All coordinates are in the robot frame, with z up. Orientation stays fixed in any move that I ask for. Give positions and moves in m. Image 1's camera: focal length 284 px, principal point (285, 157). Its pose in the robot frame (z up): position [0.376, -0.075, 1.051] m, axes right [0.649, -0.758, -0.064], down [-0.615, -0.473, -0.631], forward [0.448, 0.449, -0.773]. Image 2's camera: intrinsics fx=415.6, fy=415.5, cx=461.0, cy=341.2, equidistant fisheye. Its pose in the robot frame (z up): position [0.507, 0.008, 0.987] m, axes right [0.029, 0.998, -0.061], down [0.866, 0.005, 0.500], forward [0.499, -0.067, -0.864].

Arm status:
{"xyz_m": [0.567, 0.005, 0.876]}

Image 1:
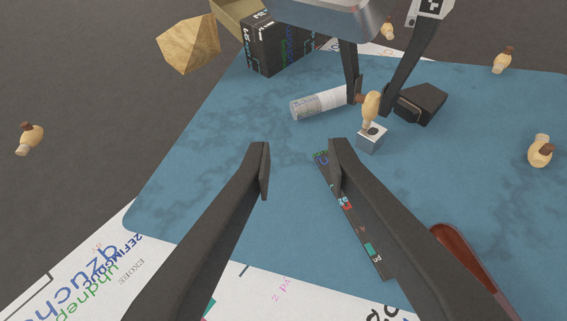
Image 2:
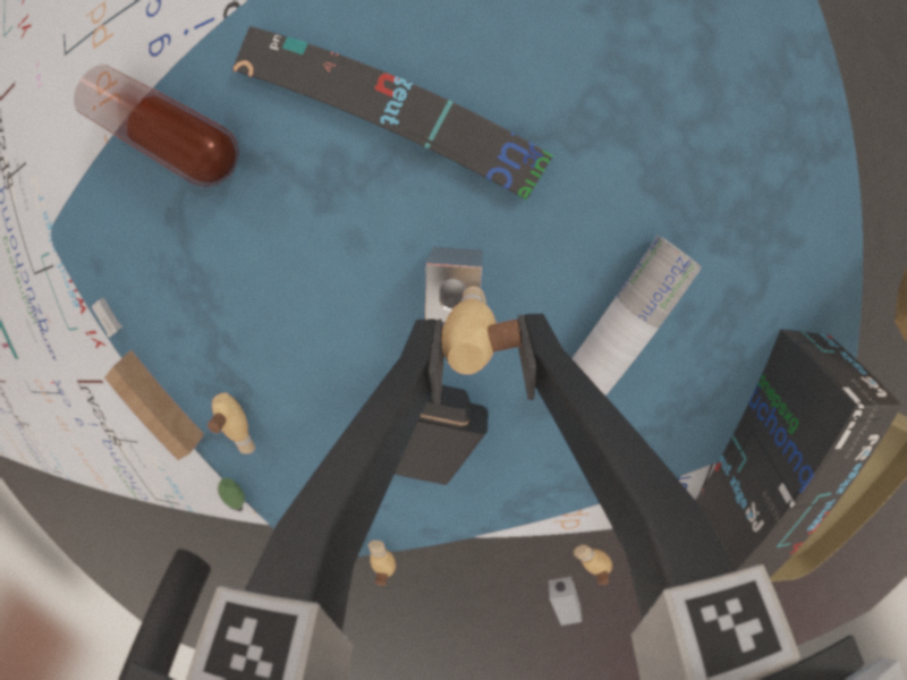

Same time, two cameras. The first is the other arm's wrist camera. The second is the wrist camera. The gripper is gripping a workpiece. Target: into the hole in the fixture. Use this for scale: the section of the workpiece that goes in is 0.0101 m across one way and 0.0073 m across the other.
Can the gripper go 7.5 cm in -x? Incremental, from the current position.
[-0.075, 0.000, 0.000]
